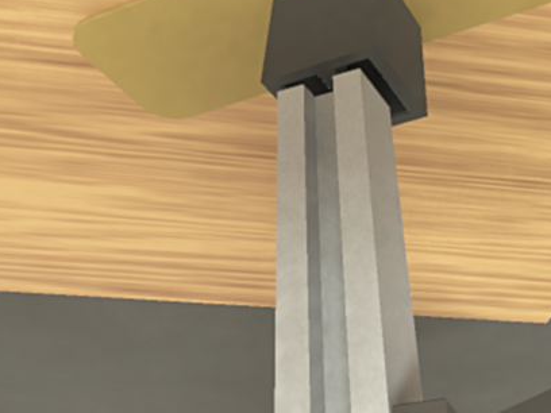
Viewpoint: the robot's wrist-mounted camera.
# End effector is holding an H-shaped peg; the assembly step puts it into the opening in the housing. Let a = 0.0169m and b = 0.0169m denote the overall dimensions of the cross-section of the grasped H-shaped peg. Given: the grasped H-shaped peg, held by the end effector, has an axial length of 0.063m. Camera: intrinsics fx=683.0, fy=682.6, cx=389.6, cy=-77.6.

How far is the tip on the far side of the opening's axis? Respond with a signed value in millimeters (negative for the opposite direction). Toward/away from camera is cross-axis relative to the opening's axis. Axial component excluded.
-5
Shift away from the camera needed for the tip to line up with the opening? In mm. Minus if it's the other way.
5
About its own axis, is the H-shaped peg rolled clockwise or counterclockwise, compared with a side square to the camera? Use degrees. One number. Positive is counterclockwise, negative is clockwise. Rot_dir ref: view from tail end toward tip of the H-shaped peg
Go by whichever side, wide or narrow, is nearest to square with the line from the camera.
21
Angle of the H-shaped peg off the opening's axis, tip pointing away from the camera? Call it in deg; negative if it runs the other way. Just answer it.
-7
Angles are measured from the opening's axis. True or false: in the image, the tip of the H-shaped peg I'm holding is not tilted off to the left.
False
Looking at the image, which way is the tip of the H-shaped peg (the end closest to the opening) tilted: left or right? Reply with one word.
left
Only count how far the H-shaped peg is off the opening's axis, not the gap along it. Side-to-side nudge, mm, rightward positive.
2 mm
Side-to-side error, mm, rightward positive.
-2 mm
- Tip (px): (335, 99)
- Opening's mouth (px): (346, 99)
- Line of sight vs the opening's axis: 54°
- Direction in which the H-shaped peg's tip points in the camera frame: [-0.10, -0.72, 0.68]
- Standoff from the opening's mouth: 4 mm
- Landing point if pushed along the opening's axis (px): (336, 84)
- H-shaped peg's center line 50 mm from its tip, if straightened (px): (322, 394)
